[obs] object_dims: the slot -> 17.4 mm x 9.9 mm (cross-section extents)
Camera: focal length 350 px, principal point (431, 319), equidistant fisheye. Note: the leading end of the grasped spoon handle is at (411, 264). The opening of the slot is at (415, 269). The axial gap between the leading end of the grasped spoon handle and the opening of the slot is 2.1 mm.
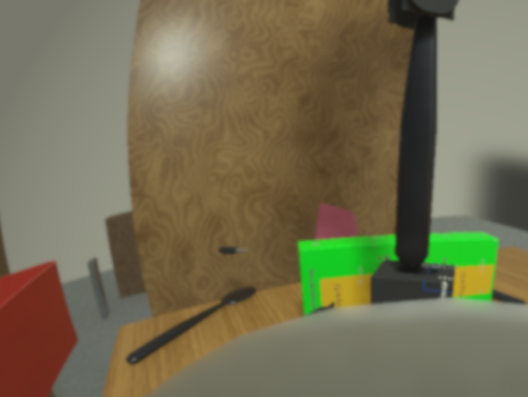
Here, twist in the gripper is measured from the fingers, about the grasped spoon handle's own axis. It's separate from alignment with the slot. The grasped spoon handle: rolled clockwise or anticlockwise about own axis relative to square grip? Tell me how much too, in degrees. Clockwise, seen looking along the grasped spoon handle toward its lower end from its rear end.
30 degrees clockwise
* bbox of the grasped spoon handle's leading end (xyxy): [400, 262, 421, 266]
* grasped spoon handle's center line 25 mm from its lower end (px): (414, 199)
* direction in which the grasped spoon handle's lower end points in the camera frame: [-0.06, 0.90, 0.44]
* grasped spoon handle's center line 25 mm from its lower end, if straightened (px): (414, 199)
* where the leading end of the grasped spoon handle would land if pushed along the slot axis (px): (410, 269)
